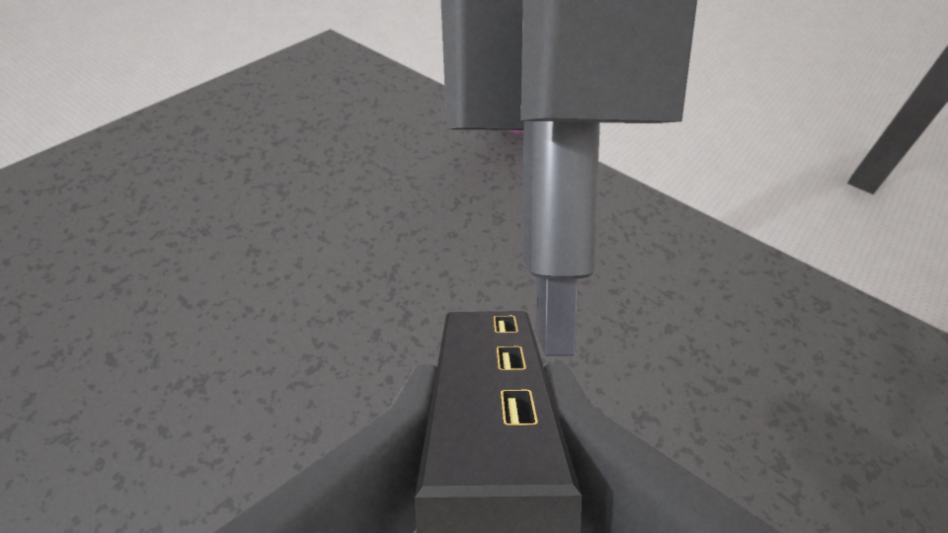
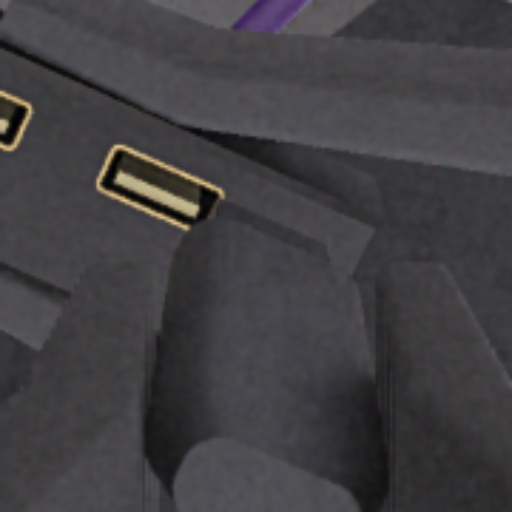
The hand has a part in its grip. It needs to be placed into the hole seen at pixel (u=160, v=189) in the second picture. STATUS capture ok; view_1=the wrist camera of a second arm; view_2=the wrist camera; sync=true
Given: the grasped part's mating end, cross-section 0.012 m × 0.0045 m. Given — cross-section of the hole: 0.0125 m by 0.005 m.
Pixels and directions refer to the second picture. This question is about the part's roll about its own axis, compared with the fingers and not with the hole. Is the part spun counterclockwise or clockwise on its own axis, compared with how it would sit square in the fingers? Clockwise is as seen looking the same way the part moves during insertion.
Clockwise
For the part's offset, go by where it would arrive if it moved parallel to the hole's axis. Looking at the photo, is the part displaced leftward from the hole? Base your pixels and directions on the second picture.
No
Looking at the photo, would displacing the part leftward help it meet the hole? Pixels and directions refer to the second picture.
Yes
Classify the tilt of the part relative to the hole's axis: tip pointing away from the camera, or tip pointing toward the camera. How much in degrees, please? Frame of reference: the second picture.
Away, 1°
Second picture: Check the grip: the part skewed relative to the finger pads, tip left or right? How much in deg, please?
0°
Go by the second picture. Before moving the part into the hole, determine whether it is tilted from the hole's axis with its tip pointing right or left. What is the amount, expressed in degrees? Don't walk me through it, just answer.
Right, 1°
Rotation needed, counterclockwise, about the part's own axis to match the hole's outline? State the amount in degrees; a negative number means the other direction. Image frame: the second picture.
-1
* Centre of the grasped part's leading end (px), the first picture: [553, 342]
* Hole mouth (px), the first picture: [518, 406]
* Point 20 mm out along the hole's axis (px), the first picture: [518, 299]
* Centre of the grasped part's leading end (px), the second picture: [264, 240]
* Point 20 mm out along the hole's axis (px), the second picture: [151, 257]
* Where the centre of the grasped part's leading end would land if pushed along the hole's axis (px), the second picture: [260, 188]
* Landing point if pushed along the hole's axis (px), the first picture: [552, 434]
